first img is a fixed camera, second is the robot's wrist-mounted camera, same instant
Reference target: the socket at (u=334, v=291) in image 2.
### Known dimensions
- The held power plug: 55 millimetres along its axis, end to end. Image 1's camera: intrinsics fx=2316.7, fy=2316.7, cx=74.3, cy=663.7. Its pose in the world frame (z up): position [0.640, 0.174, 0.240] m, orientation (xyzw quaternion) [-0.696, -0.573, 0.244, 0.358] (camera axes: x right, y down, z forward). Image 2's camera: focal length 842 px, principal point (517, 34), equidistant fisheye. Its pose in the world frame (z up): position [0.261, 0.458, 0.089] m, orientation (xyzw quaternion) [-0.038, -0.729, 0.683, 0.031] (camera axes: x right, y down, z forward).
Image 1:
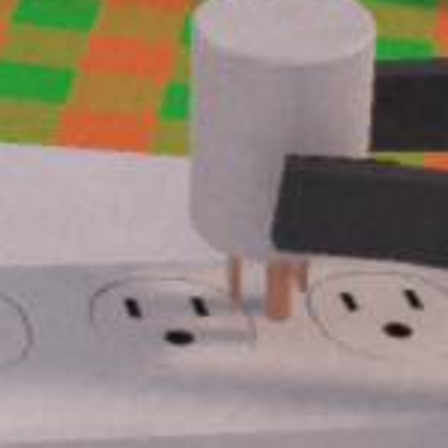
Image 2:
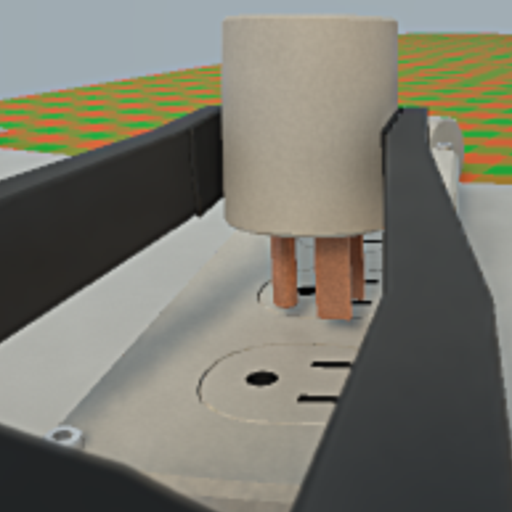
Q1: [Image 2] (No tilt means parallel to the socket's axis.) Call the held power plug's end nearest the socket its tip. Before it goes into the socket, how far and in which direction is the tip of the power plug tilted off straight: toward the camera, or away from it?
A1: 5° toward the camera
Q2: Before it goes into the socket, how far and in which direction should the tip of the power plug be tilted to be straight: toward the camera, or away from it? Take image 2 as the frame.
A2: 5° away from the camera
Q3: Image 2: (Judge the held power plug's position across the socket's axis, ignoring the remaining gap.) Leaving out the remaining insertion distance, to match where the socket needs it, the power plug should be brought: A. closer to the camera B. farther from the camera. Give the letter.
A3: B
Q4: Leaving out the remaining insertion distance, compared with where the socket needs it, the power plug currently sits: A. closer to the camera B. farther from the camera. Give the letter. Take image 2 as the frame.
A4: A
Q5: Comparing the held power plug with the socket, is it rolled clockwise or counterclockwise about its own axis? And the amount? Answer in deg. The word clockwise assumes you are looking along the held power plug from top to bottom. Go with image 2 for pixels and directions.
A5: Clockwise, 3°
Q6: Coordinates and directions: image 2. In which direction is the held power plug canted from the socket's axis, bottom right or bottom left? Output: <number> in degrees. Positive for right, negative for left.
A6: -2
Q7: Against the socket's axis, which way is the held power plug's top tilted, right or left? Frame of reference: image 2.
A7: Right
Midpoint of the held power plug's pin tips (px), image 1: (271, 301)
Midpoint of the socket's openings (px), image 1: (172, 321)
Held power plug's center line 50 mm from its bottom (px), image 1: (282, 45)
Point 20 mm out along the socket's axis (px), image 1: (182, 224)
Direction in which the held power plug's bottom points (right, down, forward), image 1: [0.02, 0.78, 0.63]
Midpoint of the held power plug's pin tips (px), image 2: (315, 307)
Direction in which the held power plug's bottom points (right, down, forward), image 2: [0.00, 1.00, -0.02]
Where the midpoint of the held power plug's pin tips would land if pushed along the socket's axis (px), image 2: (317, 325)
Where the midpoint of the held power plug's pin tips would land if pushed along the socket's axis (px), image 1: (269, 319)
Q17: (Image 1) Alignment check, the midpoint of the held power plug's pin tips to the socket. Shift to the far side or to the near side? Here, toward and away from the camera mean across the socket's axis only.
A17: Near side
